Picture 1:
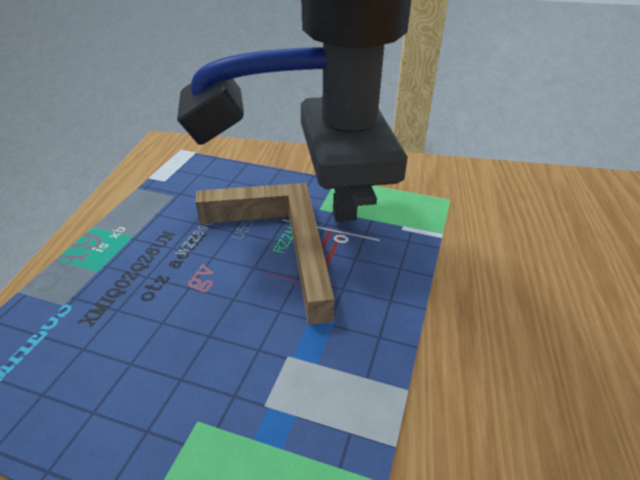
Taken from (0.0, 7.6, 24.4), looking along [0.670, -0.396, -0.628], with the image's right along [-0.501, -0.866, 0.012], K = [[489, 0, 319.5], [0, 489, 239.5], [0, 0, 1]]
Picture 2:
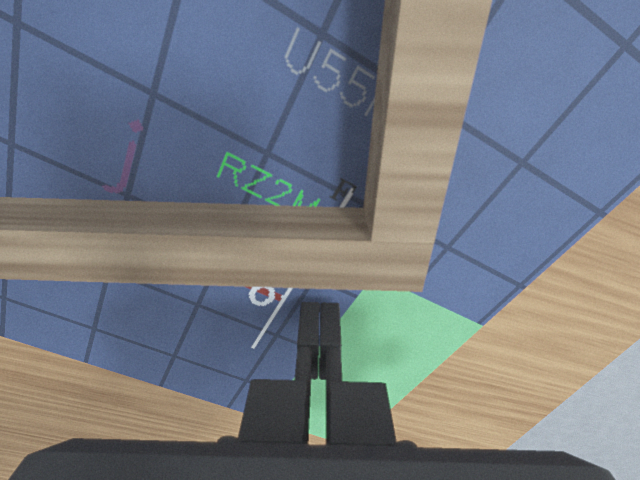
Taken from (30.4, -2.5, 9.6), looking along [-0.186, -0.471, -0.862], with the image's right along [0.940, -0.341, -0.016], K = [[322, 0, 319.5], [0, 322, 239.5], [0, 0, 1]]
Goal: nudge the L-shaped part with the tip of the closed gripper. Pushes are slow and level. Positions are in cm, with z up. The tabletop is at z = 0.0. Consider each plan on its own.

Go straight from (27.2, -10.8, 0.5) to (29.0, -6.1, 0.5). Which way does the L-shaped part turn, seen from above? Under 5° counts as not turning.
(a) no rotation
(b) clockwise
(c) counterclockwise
c

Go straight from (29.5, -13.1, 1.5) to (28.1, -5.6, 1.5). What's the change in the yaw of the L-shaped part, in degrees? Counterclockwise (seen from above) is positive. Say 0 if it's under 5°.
12

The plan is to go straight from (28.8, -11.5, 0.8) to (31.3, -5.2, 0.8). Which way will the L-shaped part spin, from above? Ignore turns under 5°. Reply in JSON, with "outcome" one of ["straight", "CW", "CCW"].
{"outcome": "CCW"}

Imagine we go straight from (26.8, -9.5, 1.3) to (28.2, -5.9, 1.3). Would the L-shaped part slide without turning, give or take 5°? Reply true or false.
false

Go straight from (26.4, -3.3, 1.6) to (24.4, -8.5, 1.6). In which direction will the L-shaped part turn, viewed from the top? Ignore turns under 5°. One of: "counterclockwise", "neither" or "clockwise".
counterclockwise

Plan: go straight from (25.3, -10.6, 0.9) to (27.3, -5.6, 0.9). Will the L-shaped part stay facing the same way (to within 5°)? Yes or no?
Yes

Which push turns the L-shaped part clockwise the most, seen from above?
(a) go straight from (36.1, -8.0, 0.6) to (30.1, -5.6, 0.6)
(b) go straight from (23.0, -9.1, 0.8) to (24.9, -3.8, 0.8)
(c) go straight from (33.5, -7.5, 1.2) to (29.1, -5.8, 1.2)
(b)

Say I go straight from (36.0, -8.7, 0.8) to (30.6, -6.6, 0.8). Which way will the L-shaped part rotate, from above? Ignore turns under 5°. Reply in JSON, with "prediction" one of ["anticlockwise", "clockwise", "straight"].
{"prediction": "straight"}

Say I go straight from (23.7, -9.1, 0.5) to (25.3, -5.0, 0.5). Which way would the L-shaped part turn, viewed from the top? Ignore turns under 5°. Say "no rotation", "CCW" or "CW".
CW

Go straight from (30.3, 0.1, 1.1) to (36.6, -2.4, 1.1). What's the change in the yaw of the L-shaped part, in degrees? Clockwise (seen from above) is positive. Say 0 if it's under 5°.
29

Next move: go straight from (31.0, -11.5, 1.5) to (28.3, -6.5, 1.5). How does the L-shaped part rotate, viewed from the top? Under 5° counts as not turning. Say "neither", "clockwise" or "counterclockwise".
counterclockwise

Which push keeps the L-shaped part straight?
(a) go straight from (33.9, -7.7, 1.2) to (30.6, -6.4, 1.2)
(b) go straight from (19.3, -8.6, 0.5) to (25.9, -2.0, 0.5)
(a)
